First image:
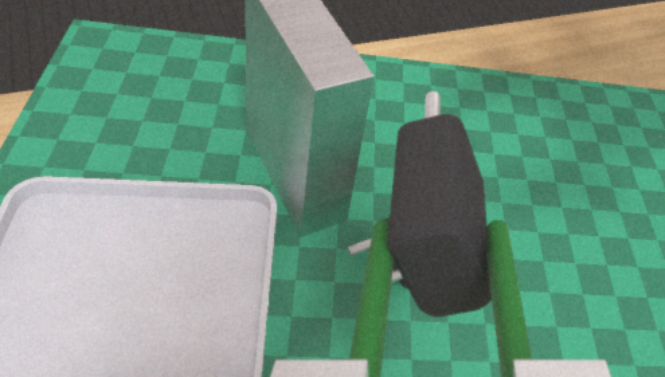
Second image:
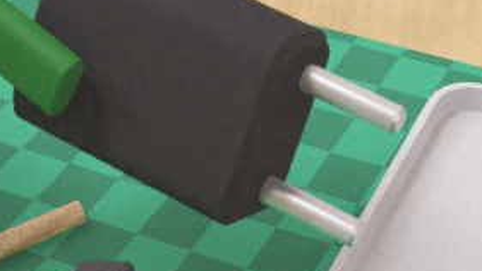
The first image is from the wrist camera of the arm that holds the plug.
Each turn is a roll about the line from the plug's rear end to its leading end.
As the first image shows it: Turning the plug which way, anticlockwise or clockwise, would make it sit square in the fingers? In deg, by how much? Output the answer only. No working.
clockwise, 17°
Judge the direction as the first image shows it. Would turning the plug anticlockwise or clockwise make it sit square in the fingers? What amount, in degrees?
clockwise, 17°
